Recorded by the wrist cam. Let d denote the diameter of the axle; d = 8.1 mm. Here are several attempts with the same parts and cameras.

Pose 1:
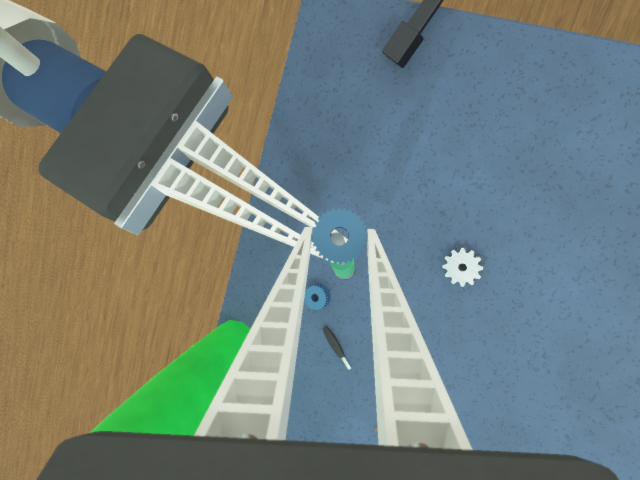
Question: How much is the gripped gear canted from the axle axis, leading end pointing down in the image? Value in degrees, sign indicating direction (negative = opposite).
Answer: -9
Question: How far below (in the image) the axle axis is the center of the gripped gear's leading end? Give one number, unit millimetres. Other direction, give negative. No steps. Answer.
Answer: -0.1
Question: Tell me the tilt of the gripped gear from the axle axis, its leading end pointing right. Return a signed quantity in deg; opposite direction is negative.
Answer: -3
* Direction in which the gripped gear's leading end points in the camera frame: [0.03, 0.01, 1.00]
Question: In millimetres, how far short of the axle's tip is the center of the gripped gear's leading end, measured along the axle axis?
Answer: Hard to tell from nearly end-on: probably 0 to 21 mm. A look from the side would help.

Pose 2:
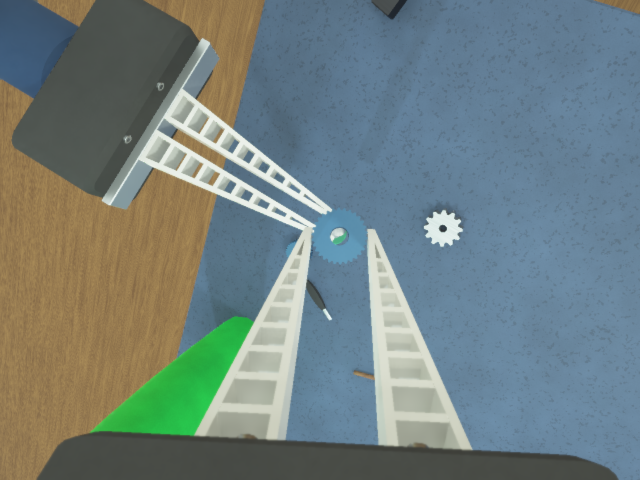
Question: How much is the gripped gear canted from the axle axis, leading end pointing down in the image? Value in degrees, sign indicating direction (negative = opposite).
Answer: 1
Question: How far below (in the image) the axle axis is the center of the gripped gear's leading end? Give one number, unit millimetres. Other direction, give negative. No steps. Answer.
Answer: 4.7
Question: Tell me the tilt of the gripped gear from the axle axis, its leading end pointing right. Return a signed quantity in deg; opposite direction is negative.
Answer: 2
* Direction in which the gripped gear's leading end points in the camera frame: [0.03, 0.01, 1.00]
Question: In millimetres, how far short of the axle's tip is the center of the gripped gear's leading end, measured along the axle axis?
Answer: Hard to tell from nearly end-on: probably 2 to 25 mm. A look from the side would help.

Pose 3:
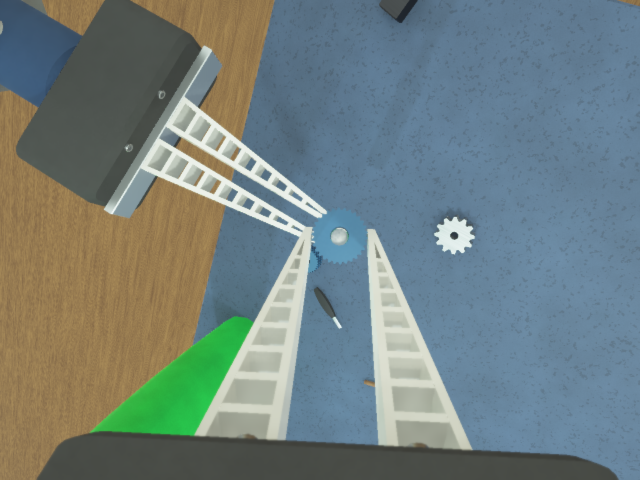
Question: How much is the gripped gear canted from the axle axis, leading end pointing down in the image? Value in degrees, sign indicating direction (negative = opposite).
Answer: 0
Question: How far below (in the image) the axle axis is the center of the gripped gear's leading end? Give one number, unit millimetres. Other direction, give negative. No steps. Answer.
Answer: 0.1
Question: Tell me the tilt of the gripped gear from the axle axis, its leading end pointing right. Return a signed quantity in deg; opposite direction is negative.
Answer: 0
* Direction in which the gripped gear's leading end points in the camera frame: [0.03, 0.02, 1.00]
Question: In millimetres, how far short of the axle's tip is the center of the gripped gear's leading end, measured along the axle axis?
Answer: Hard to tell from nearly end-on: probably 0 to 18 mm. A look from the side would help.
